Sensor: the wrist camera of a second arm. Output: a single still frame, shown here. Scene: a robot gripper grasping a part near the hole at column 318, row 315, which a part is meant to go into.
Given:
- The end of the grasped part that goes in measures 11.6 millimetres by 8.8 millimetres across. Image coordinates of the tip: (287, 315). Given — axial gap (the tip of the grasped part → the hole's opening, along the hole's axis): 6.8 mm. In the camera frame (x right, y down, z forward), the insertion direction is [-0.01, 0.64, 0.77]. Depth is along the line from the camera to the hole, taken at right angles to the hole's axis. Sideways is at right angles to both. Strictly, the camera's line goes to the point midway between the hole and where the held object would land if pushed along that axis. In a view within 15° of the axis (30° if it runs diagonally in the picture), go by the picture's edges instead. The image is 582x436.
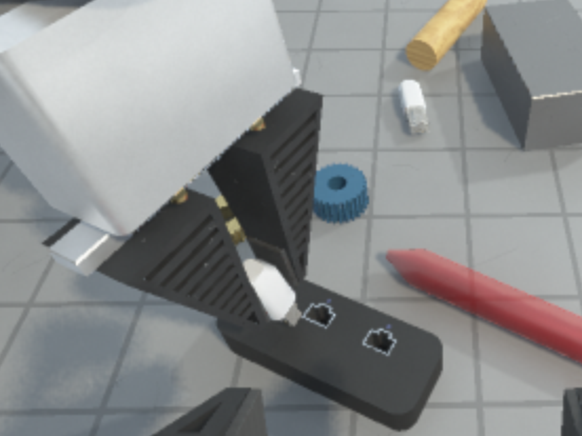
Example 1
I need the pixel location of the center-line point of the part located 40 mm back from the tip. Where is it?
(255, 277)
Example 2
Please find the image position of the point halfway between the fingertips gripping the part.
(267, 295)
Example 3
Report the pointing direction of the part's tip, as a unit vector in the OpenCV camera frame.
[0.06, 0.50, 0.87]
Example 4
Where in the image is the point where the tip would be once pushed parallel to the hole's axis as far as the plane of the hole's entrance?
(290, 323)
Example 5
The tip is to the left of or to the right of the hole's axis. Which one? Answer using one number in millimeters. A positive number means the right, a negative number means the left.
-12.9
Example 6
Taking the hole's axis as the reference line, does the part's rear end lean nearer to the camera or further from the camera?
nearer
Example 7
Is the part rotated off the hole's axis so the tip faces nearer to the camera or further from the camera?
further
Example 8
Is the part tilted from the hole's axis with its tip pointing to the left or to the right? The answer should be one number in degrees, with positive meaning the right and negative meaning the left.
8
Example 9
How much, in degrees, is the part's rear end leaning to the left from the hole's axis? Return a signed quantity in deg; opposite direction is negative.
8
